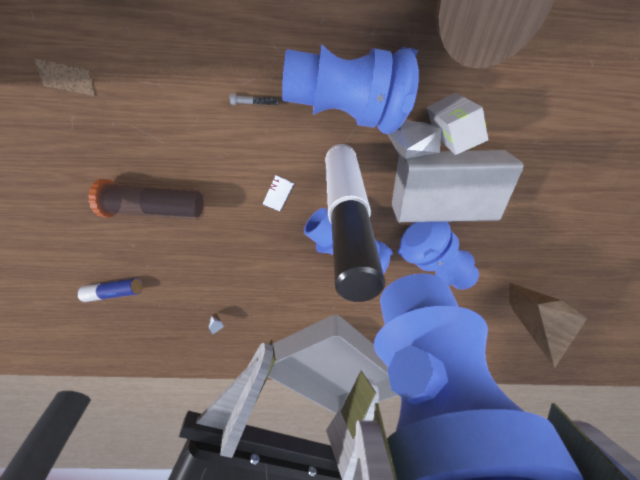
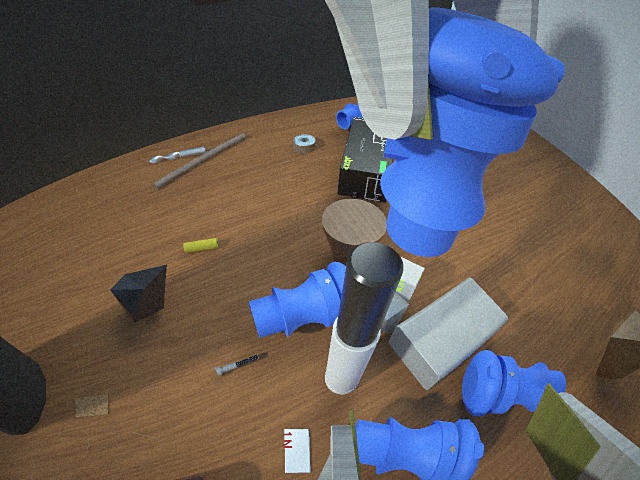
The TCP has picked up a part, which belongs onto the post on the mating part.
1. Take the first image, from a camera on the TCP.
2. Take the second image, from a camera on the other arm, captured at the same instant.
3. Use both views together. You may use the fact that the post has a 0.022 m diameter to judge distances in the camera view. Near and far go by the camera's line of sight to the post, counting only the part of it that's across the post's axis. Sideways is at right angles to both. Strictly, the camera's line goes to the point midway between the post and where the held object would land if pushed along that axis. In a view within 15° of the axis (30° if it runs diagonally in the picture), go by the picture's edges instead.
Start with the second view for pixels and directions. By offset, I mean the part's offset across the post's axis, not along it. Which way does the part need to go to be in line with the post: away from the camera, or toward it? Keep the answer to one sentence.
It needs to go toward the camera.
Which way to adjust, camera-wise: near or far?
Near.
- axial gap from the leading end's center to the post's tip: 6.0 mm
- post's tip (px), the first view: (360,287)
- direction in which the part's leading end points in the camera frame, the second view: [-0.03, 0.66, 0.75]
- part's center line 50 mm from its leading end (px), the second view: (457,115)
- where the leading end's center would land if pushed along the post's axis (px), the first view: (410,286)
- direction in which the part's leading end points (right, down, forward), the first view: [0.00, -0.61, 0.79]
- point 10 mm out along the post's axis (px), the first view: (363,306)
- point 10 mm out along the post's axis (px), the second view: (380,243)
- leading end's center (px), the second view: (420,229)
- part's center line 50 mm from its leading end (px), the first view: (462,439)
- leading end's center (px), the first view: (414,297)
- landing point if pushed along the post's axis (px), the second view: (416,239)
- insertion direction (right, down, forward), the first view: [0.00, -0.61, 0.79]
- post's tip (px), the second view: (376,261)
